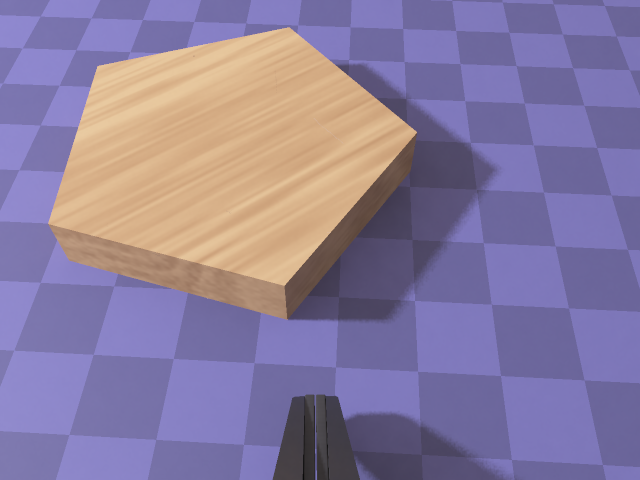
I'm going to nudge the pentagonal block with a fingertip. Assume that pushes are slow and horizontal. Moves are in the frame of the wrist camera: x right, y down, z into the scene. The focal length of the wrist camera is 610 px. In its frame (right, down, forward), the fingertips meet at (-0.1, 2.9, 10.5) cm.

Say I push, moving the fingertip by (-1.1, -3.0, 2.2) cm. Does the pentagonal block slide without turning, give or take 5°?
Yes

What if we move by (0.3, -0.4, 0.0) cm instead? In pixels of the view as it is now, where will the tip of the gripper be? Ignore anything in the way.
(332, 382)

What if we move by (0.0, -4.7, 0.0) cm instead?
(315, 133)
